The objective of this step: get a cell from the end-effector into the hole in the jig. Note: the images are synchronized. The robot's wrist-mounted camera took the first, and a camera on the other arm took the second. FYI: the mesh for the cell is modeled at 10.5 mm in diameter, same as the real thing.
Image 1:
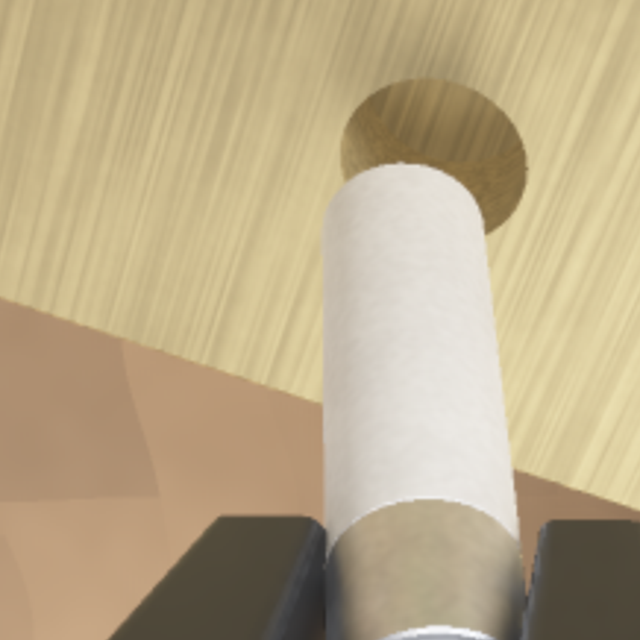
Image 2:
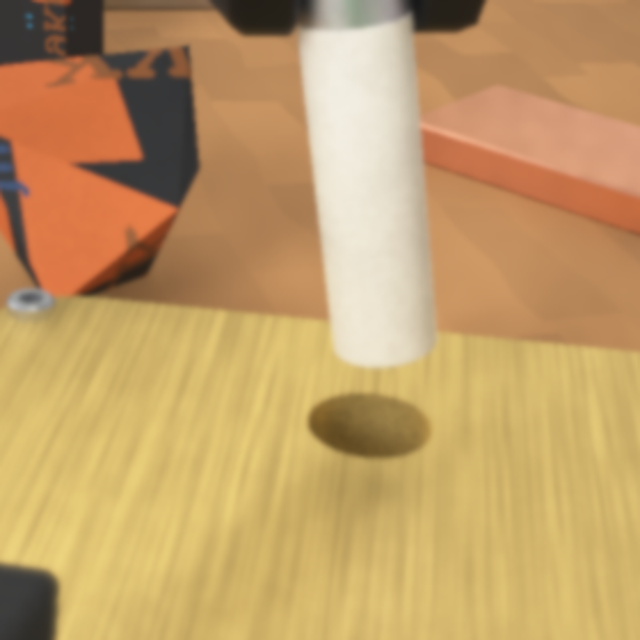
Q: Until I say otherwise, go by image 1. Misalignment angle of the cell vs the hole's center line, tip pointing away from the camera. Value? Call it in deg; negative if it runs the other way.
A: -1
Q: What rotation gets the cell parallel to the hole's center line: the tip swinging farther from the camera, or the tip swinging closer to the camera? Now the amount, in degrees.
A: farther, 1 degree
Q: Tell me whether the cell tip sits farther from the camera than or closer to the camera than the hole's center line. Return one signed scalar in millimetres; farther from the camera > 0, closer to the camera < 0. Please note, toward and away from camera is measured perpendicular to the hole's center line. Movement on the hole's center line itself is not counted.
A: 0
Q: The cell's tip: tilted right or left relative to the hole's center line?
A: left
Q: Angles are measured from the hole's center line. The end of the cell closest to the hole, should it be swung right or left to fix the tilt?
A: It should be swung right.
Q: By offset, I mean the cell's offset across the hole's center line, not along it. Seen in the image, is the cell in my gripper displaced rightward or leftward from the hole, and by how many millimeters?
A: Leftward, 1 mm
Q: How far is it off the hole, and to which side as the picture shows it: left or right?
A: 1 mm to the left
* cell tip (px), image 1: (403, 229)
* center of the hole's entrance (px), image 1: (433, 164)
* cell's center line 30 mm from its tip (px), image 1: (421, 525)
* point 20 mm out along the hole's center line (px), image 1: (394, 314)
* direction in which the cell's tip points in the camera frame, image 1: [-0.17, -0.63, 0.76]
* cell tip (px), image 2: (385, 345)
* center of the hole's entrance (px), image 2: (369, 424)
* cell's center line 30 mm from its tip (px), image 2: (357, 56)
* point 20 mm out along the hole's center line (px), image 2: (386, 249)
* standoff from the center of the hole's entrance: 9 mm
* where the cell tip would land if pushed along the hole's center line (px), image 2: (377, 423)
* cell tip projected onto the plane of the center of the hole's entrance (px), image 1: (420, 164)
